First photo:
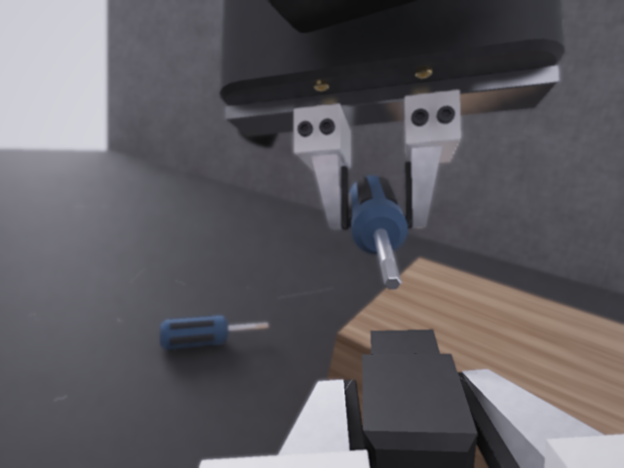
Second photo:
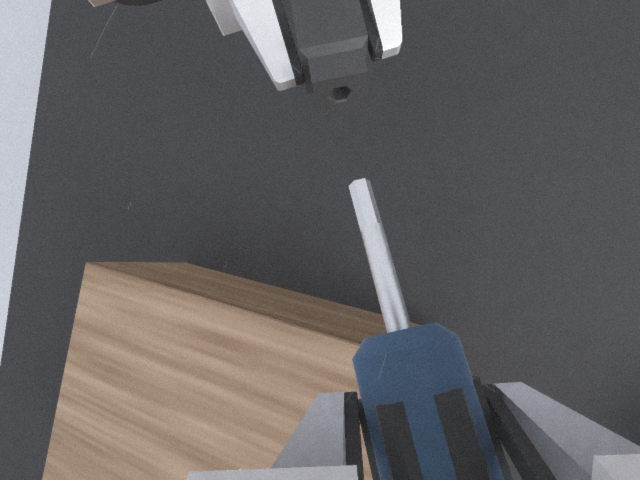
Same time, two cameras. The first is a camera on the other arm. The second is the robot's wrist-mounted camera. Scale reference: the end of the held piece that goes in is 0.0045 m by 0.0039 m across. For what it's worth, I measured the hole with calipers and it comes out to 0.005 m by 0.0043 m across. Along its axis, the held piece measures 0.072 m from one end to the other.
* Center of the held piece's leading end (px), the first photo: [393, 284]
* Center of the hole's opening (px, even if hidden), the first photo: [402, 351]
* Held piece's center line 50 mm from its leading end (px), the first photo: [375, 213]
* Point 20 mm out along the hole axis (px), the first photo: [393, 294]
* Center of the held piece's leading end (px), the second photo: [359, 182]
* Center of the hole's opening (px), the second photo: [340, 94]
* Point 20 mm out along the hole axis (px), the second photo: [357, 173]
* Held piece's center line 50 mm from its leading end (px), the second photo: [432, 452]
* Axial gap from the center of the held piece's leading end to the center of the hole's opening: 22.8 mm
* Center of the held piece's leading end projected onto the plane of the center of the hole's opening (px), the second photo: [339, 91]
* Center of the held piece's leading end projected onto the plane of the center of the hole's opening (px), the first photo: [402, 347]
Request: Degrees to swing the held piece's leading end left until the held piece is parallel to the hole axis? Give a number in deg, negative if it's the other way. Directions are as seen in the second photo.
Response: -3.1
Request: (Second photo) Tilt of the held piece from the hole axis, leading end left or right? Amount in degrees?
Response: Left, 3.1°
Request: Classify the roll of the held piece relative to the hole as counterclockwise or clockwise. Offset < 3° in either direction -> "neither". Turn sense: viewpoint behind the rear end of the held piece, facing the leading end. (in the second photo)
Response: neither
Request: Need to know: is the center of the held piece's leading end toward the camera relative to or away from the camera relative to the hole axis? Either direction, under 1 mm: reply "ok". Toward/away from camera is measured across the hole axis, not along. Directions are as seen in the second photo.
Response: Toward
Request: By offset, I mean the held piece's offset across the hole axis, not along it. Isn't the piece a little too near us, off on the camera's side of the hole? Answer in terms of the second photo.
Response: Yes
